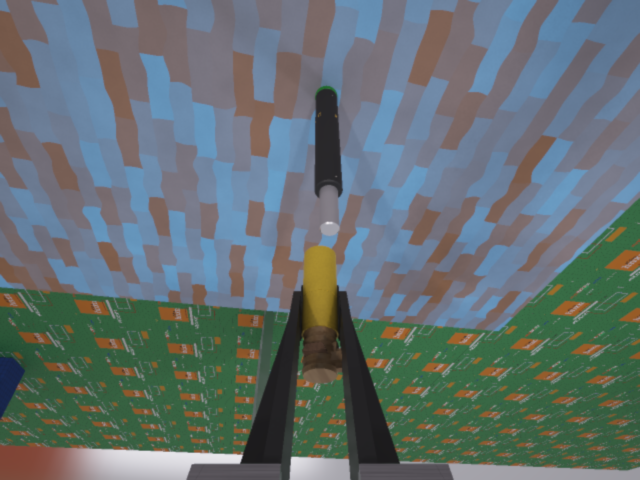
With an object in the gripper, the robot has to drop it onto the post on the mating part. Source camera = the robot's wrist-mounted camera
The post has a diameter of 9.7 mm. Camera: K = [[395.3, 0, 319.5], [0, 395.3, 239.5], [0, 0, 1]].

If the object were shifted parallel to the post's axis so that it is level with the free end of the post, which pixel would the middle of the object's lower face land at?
(319, 227)

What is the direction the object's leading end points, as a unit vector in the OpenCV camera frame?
[0.00, -0.72, 0.70]

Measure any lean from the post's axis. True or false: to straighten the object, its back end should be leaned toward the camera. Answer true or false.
false

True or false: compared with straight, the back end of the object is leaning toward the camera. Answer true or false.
true

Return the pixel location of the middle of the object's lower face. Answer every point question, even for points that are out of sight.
(320, 255)

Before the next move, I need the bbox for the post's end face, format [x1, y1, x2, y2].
[320, 223, 338, 235]

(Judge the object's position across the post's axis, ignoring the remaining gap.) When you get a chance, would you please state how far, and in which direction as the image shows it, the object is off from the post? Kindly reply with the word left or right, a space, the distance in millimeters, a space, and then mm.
left 4.6 mm

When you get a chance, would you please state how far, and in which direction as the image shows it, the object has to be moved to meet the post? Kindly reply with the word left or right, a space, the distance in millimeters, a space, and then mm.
right 4.6 mm

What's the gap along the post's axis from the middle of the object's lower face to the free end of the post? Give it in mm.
17.7 mm

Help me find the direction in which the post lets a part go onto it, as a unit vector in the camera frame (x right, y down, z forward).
[0.00, -0.75, 0.66]

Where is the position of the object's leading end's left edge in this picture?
(304, 256)

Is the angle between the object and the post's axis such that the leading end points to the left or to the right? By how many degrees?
0 degrees

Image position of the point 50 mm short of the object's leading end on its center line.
(320, 359)

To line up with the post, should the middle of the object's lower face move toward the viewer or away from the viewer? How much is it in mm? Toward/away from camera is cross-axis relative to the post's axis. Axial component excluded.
Away, 2.1 mm

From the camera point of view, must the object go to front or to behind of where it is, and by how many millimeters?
To behind, 2.1 mm
